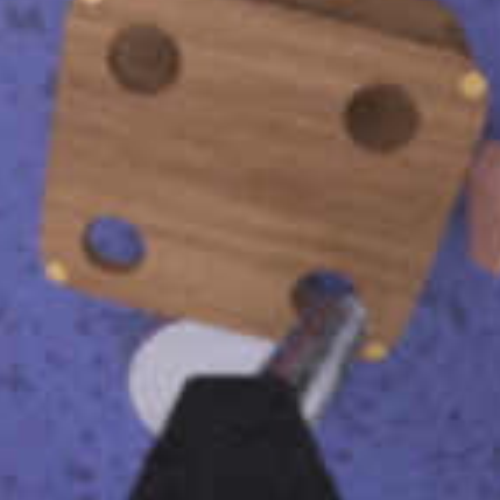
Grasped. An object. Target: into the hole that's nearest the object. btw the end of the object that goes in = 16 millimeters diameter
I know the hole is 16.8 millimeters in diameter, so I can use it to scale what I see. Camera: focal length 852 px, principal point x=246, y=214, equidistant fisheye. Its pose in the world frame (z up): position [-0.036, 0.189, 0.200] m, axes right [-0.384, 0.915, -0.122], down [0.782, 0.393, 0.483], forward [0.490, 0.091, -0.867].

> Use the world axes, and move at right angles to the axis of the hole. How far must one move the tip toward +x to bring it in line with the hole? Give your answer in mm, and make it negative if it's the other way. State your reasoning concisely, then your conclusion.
Move to the right ≈ -3.8 mm, along [-0.39, 0.92, 0.00]
Move further from the camera ≈ 0.4 mm, along [0.92, 0.39, 0.00]
x: -3.8 × -0.39 + 0.4 × 0.92 = 1.8 mm
Final answer: 1.8
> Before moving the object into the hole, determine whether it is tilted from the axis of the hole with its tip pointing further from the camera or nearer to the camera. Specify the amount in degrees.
further, 7°
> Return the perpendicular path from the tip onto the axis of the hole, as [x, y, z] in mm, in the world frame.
[1.8, -3.4, 0.0]
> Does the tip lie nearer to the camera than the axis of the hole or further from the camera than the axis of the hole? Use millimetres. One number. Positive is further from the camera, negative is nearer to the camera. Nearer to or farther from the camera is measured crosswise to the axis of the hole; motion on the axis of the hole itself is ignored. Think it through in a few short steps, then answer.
Tip at x=338, y=321, hole at x=324, y=299
Gap along the axis ≈ 9.5 mm
Pushed straight in, it lands at x=339, y=298
Its miss has a component of 1.3 px nearer to the camera
Scale that way ≈ 3.35 px/mm
Offset = 1.3 / 3.35 = 0.4 mm
Final answer: -0.4
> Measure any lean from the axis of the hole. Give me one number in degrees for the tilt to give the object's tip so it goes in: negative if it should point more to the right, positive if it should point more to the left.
+17°
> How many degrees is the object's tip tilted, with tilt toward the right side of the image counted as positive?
17°
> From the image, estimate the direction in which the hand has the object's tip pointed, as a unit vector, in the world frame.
[-0.01, 0.32, -0.95]
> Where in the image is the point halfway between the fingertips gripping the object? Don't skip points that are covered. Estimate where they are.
x=237, y=454
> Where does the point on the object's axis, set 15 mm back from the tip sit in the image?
x=316, y=351
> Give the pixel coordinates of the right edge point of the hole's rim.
x=358, y=301
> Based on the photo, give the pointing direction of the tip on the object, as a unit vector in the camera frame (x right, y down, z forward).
[0.41, -0.34, 0.85]
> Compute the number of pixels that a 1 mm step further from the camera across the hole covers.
3.3
